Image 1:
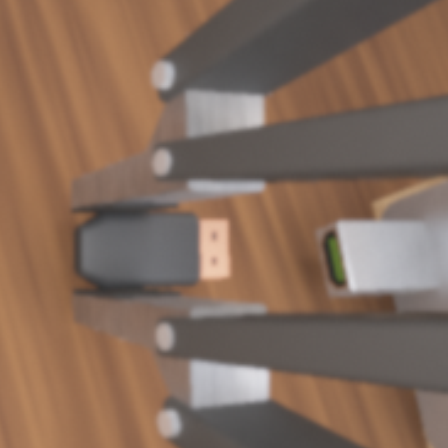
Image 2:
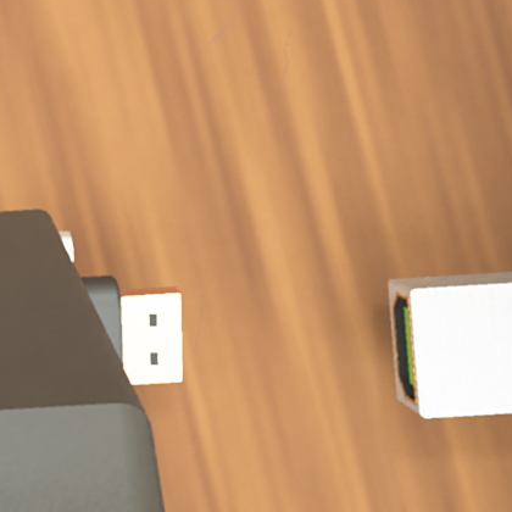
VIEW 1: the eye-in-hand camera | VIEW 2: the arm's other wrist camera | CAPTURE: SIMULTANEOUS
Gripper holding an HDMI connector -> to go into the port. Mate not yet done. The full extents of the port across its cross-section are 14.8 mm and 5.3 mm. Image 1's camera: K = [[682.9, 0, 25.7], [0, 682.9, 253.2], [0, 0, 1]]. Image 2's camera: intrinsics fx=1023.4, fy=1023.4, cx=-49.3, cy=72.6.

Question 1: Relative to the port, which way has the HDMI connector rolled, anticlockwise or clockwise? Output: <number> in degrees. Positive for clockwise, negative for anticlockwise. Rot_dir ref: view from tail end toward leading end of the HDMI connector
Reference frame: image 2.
14
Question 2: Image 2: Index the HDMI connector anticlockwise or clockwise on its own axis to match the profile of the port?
anticlockwise
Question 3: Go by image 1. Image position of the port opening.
(333, 259)
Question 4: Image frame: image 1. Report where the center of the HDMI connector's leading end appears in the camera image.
(223, 248)
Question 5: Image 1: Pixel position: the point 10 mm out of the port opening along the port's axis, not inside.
(302, 260)
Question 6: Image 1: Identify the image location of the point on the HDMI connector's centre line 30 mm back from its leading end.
(115, 250)
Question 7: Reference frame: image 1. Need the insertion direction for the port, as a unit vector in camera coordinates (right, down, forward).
[0.94, -0.02, 0.35]
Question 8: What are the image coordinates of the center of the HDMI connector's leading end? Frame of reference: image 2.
(179, 330)
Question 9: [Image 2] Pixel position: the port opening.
(403, 346)
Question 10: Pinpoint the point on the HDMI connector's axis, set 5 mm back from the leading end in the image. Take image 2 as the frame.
(145, 332)
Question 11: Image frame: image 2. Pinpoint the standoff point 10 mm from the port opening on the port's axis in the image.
(336, 350)
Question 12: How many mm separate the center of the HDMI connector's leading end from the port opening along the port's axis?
33 mm
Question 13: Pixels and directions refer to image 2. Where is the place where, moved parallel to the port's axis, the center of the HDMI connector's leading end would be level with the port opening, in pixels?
(397, 317)
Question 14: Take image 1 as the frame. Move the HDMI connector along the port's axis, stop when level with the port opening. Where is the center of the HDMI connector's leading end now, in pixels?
(326, 246)
